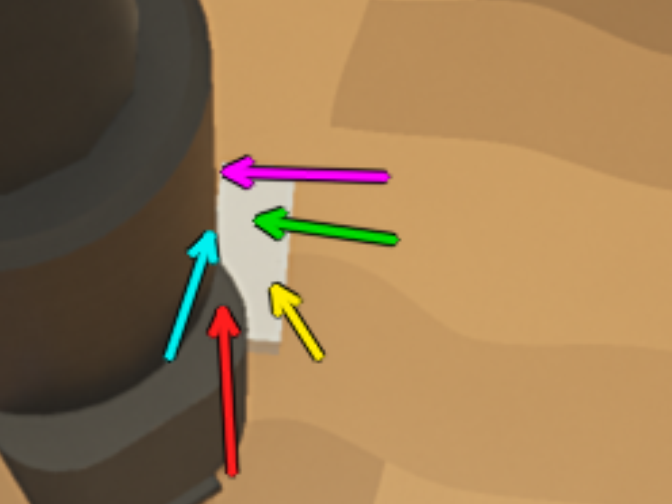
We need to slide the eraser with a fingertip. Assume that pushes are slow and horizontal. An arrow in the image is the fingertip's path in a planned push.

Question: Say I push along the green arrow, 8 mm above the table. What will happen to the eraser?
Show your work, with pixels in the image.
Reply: The push goes from (393, 239) to (259, 220).
In the image, it goes mostly left.
The center of mass is at (250, 257).
The push's line passes above the center of mass.
Pushing left, above the center of mass, turns it counterclockwise.
Answer: It slides, and turns counterclockwise by about 25° (seen from above).
